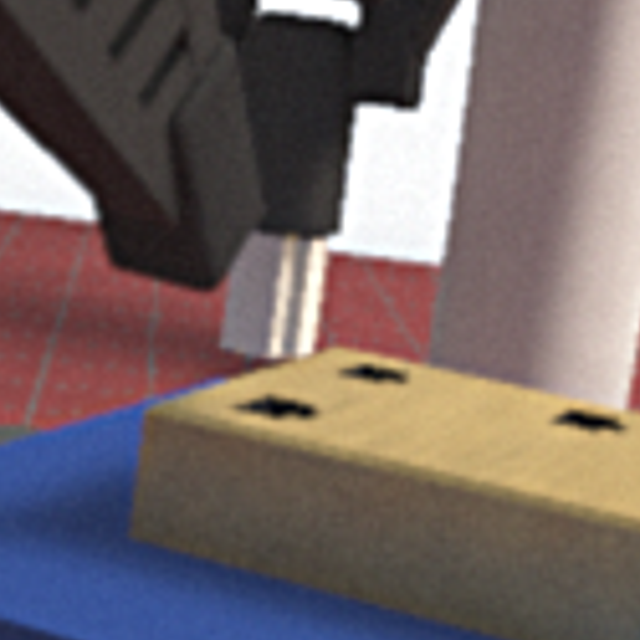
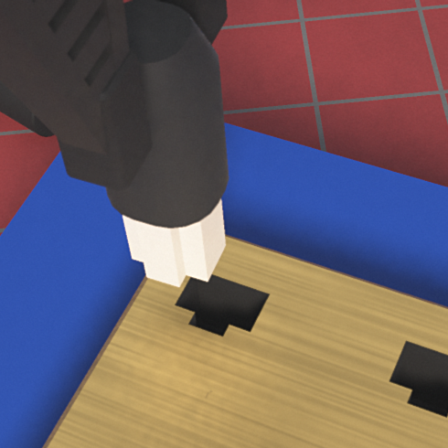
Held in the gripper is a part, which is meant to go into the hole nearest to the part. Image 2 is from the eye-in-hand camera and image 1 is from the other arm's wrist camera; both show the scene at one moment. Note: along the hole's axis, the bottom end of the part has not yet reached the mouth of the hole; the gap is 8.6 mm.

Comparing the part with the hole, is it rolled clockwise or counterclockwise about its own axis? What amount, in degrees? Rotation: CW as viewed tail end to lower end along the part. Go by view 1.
2° counterclockwise
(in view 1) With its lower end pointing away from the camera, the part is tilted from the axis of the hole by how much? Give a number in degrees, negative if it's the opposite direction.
0
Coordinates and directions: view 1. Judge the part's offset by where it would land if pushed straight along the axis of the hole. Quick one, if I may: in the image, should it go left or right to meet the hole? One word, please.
right
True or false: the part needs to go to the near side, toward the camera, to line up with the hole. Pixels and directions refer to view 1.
False
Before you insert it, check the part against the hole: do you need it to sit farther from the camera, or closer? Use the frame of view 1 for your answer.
Farther
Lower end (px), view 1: (263, 348)
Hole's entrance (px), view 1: (274, 407)
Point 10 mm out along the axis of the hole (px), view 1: (284, 331)
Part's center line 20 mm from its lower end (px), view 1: (284, 188)
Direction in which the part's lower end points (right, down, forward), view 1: [-0.14, 0.96, 0.23]
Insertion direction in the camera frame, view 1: [-0.14, 0.96, 0.23]
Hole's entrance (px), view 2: (222, 299)
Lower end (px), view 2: (179, 253)
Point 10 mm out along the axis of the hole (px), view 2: (217, 259)
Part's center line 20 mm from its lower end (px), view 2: (164, 158)
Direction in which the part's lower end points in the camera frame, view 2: [0.08, 0.58, 0.81]
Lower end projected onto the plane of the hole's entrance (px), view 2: (184, 287)
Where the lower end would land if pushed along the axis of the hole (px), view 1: (254, 414)
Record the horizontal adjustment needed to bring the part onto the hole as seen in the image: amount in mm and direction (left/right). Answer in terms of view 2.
5 mm right
